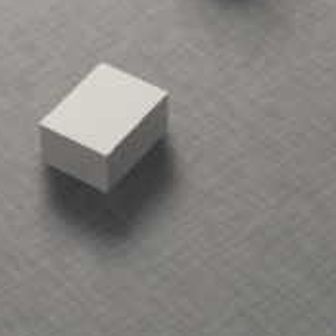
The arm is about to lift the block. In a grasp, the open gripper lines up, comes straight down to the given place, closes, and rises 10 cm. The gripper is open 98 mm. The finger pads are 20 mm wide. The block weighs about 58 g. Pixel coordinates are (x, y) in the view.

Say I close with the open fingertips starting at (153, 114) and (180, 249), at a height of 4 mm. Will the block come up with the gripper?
No
